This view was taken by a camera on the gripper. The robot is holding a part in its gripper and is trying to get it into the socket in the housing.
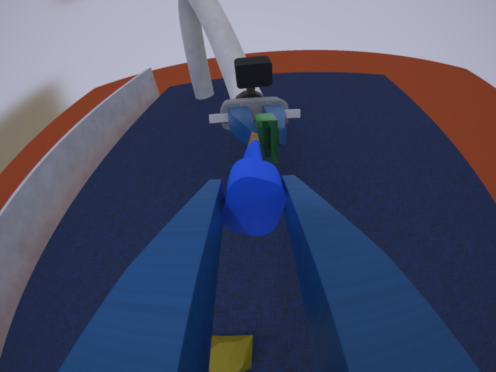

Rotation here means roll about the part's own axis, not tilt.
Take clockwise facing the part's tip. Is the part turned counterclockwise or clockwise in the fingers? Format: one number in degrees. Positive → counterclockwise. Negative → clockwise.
19

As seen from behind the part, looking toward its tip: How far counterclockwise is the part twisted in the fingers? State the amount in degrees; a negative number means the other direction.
-19

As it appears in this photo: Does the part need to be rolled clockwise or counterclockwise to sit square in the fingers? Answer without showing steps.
Counterclockwise

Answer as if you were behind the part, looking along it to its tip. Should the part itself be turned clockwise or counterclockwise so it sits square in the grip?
Counterclockwise
